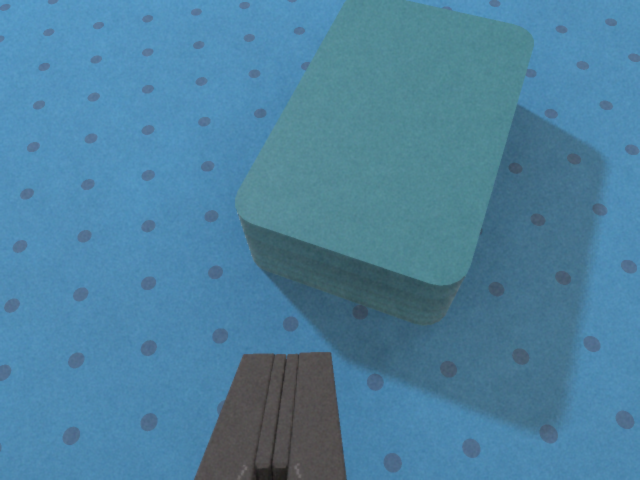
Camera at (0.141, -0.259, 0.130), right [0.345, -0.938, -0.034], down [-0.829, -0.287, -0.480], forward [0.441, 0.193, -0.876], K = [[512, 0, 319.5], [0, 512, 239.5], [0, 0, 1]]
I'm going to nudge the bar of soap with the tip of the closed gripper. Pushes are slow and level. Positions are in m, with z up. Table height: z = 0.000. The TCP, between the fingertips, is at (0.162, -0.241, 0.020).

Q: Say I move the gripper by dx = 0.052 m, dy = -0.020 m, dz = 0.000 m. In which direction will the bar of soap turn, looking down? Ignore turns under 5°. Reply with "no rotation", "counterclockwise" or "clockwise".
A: counterclockwise
